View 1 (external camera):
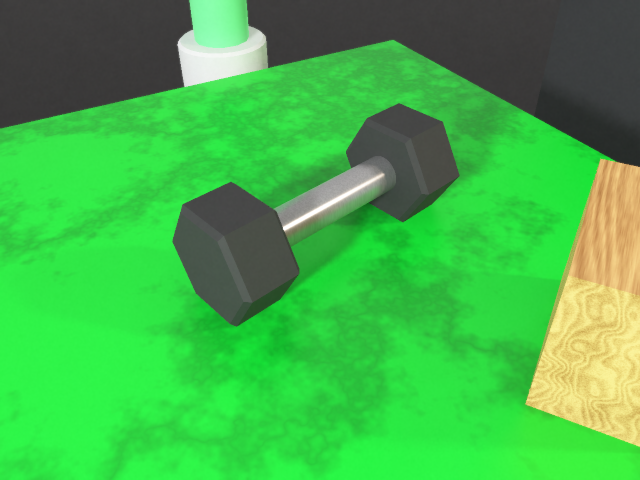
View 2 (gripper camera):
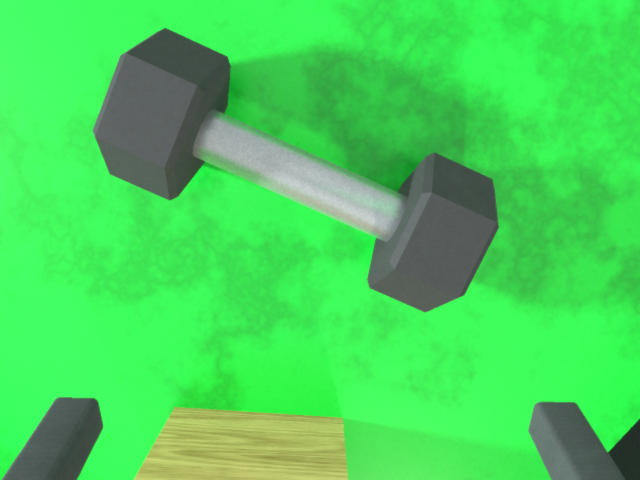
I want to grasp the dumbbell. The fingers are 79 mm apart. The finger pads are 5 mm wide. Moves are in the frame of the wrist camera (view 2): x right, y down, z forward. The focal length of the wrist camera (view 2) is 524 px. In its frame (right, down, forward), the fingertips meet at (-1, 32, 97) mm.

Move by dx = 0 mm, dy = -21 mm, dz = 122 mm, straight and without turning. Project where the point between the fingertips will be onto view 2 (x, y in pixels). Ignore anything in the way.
(317, 267)

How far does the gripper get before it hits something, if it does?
All the way

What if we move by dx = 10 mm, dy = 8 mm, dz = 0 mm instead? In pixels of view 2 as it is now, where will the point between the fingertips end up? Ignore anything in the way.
(369, 459)

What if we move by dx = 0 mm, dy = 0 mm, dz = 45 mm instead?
(317, 359)

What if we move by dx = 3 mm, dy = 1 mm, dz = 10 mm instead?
(329, 402)

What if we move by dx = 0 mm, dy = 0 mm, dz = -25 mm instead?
(315, 476)
